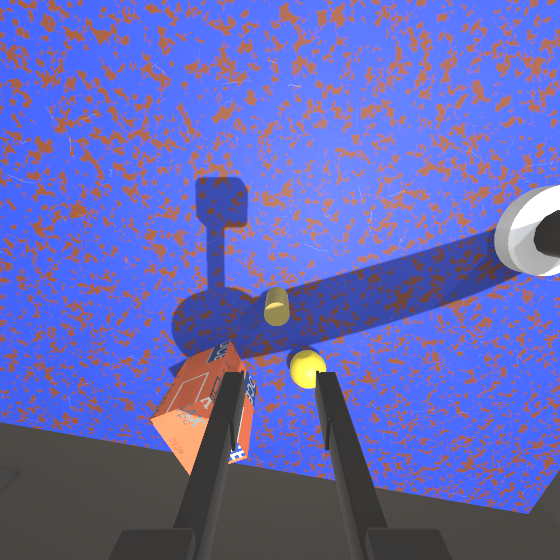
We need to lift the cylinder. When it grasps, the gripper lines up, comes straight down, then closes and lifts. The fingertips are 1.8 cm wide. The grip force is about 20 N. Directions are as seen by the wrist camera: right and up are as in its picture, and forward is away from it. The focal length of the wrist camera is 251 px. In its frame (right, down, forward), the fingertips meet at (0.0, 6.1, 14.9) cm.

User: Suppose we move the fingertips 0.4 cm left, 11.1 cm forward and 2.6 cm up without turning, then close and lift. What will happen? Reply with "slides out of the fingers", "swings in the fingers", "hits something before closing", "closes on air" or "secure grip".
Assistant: secure grip

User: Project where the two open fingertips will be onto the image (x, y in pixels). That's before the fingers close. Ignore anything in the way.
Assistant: (256, 314) and (296, 314)

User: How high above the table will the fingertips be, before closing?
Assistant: 3.0 cm
